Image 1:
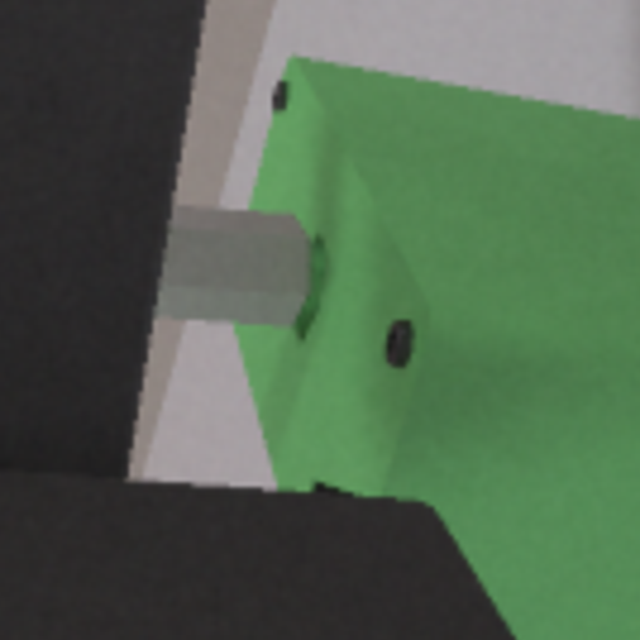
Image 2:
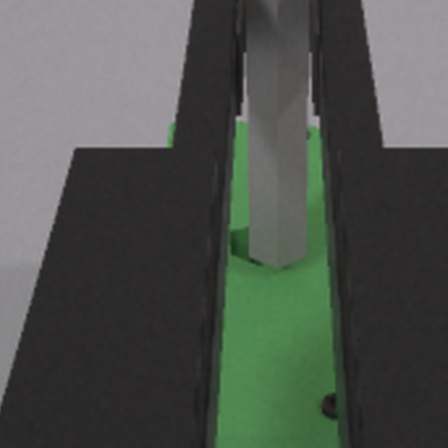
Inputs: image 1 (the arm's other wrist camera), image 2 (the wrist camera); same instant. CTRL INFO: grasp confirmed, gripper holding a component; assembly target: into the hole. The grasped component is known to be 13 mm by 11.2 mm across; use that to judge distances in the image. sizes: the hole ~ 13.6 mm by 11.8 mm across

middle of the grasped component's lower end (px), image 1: (297, 270)
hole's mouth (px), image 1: (309, 287)
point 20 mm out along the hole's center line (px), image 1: (137, 254)
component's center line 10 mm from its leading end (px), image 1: (210, 264)
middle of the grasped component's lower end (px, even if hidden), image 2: (277, 246)
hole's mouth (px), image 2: (258, 242)
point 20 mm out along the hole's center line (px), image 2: (265, 155)
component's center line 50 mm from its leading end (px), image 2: (277, 31)
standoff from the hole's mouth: 2.8 mm
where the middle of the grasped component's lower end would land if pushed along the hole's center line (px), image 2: (276, 258)
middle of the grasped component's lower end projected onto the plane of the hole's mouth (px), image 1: (322, 275)
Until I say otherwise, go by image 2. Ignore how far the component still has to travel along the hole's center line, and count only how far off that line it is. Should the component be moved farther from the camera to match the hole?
Yes
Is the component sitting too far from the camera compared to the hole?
No
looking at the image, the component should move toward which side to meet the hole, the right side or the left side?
the left side
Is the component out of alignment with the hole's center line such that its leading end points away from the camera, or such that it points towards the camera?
away
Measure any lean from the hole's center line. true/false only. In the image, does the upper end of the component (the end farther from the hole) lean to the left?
true
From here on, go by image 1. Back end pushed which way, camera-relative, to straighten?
Away from the camera.
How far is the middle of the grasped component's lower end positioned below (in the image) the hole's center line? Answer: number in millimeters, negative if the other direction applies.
-1.7
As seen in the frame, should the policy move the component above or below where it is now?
Below
